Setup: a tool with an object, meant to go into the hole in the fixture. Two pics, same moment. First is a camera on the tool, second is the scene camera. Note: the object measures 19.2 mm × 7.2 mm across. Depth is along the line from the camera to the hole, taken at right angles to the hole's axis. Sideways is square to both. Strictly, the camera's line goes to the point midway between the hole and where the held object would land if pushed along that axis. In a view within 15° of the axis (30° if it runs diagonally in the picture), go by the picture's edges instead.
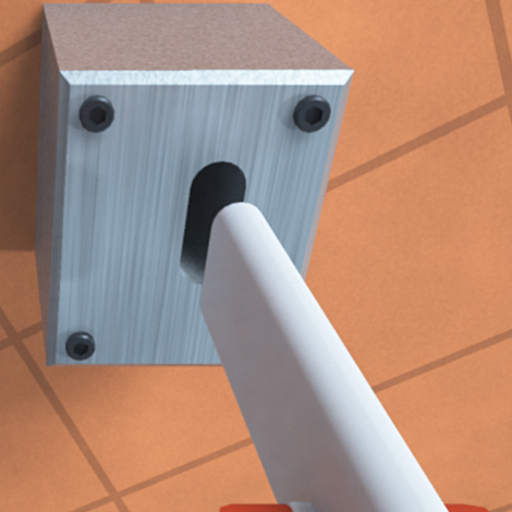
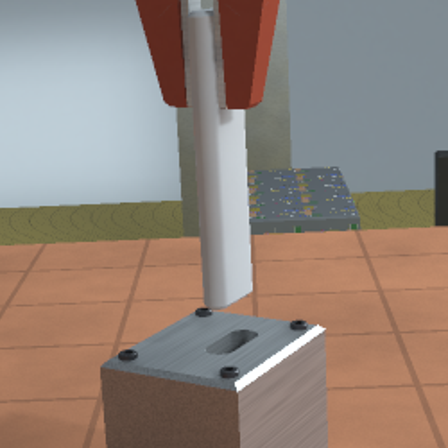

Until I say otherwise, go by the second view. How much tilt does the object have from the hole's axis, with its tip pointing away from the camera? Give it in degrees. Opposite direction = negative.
0
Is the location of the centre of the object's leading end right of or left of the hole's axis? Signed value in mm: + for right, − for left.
-0.2
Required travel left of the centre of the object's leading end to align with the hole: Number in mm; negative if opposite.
-0.2
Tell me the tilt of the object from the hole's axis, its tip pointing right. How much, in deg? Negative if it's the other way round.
0
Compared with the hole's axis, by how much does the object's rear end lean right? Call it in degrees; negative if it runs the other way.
0
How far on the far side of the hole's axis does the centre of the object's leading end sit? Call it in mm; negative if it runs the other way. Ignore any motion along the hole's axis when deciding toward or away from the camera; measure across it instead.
-0.4
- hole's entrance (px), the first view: [212, 225]
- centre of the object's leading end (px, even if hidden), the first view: [228, 261]
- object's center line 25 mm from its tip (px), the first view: [272, 350]
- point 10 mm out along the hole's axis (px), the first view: [226, 253]
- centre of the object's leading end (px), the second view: [228, 300]
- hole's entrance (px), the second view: [231, 341]
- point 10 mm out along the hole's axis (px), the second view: [230, 307]
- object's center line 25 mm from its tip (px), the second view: [224, 211]
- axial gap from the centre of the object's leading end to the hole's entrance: 12.0 mm
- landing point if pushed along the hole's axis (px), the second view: [230, 342]
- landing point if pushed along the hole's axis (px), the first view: [211, 228]
